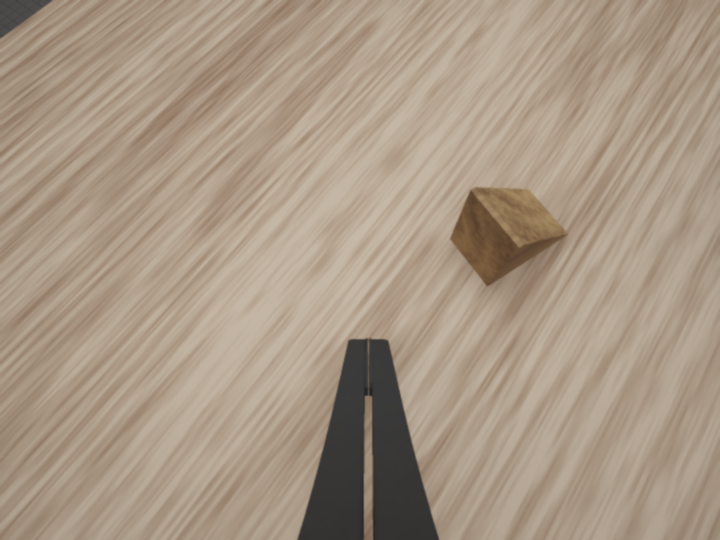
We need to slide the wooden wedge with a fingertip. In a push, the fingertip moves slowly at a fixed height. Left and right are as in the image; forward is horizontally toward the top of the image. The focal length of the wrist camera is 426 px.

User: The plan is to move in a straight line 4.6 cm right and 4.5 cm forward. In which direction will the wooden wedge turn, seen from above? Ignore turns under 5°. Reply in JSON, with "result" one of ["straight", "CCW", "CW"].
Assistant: {"result": "CW"}
